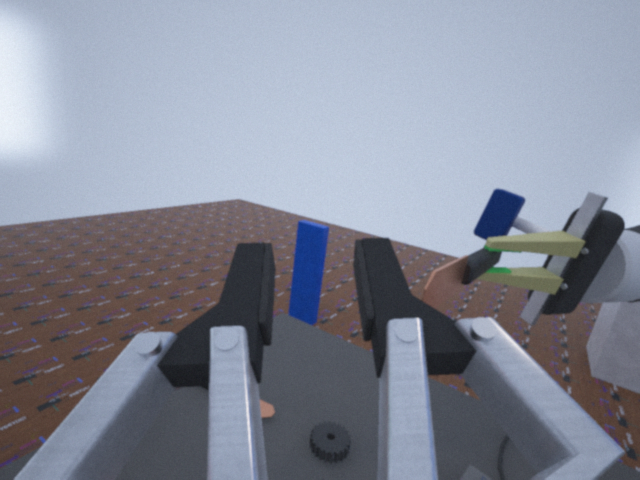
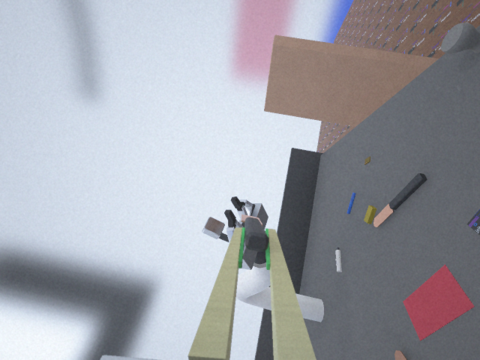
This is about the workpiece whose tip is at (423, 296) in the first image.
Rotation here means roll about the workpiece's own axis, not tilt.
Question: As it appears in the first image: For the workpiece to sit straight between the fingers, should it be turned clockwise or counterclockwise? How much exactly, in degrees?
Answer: Clockwise, 9°
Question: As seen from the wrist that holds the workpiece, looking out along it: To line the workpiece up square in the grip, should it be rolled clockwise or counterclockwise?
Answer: Counterclockwise
